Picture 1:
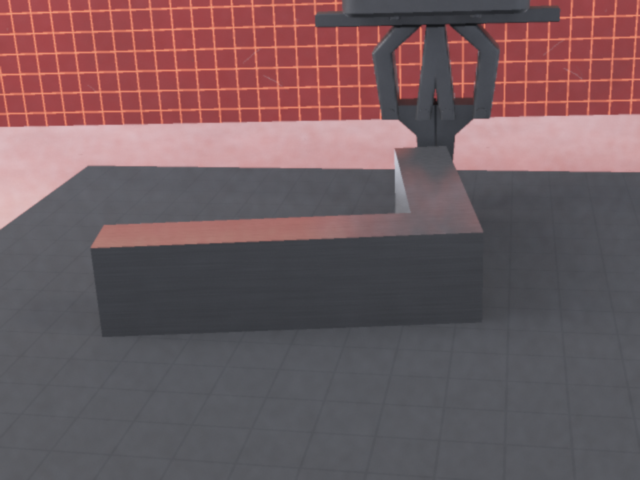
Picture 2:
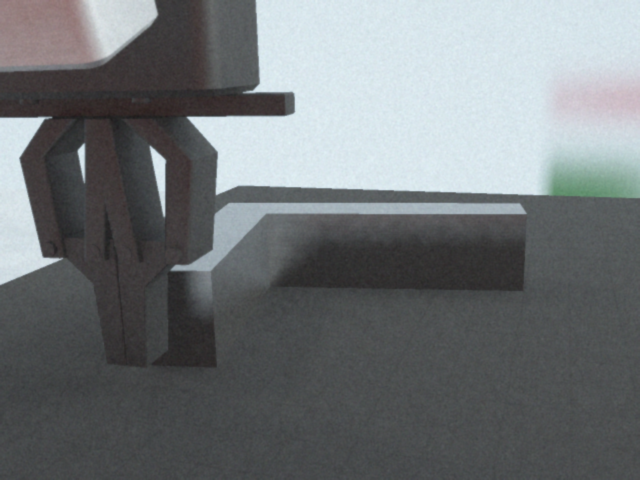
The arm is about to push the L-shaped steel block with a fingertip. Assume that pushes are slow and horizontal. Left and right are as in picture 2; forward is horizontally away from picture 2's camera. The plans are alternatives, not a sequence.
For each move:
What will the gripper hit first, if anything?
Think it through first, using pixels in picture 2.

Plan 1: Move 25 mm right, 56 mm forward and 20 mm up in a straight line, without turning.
Path of the gripper's tip: (138, 356) to (234, 247)
Height above the table: 11 mm to 30 mm
After 10 mm, a finger hits the L-shaped steel block at (143, 269).
Answer: The L-shaped steel block

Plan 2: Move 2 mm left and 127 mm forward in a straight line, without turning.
Path of the gripper's tip: (138, 356) to (199, 250)
Height above the table: 11 mm to 11 mm
After 9 mm, a finger hits the L-shaped steel block at (143, 269).
Answer: The L-shaped steel block

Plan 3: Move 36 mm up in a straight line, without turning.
Path of the gripper's tip: (138, 356) to (127, 246)
Height above the table: 11 mm to 46 mm
Nothing is in the way.
Answer: Nothing

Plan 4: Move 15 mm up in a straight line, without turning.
Path of the gripper's tip: (138, 356) to (133, 309)
Height above the table: 11 mm to 26 mm
Nothing is in the way.
Answer: Nothing

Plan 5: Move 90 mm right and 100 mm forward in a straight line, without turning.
Path of the gripper's tip: (138, 356) to (394, 261)
Height above the table: 11 mm to 11 mm
After 10 mm, a finger hits the L-shaped steel block at (144, 269).
Answer: The L-shaped steel block
